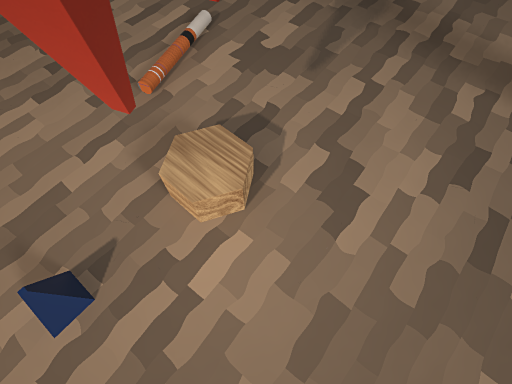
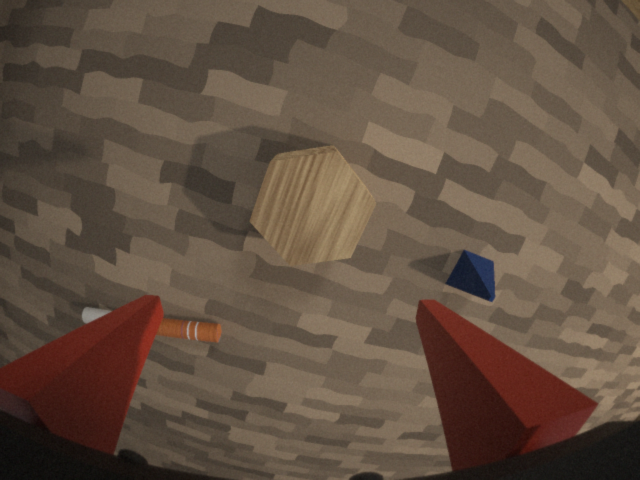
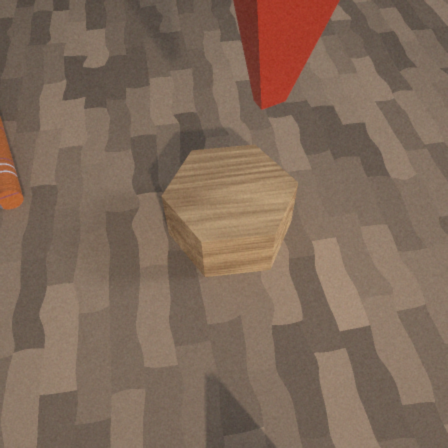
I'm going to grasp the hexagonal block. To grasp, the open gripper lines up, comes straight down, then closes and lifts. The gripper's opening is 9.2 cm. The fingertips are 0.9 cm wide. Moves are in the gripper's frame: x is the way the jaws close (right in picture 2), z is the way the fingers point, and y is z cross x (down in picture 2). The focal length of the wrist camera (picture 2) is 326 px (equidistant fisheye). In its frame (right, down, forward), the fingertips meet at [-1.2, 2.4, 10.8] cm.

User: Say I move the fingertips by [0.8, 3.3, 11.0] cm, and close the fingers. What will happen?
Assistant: A finger catches its edge, and pushes it aside.

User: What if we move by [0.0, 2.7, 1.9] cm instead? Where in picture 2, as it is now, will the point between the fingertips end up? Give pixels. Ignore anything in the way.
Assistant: [291, 337]
